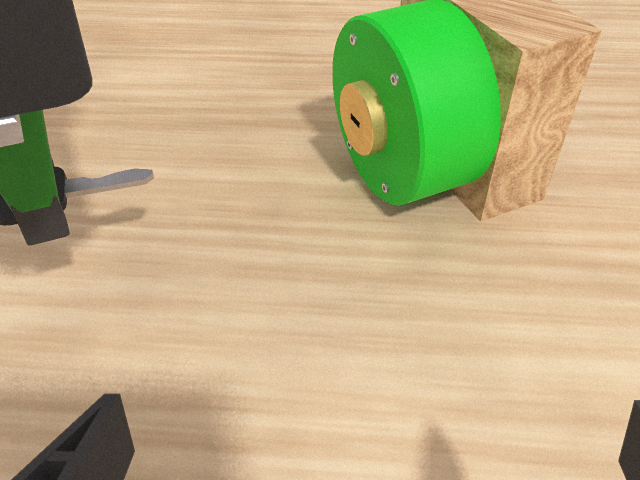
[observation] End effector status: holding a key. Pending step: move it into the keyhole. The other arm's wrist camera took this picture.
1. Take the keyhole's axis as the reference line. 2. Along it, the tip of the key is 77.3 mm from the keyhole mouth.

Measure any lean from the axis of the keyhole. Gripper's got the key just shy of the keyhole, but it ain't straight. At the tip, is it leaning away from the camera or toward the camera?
Toward
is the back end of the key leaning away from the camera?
yes
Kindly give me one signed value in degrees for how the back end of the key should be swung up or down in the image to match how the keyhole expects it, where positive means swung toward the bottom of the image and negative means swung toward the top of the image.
+5.9°
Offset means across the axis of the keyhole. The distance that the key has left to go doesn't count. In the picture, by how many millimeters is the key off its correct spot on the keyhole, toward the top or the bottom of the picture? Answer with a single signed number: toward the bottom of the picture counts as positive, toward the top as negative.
-0.9 mm
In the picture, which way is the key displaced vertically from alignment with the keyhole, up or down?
Up
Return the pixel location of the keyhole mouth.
(355, 120)
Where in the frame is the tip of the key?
(153, 173)
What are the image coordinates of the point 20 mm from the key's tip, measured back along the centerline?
(92, 184)
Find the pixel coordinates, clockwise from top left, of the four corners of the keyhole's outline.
(350, 112), (359, 122), (359, 129), (350, 118)
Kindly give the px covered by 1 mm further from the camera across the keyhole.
1.0
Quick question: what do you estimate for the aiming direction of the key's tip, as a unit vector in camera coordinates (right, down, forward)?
[0.97, -0.19, 0.17]
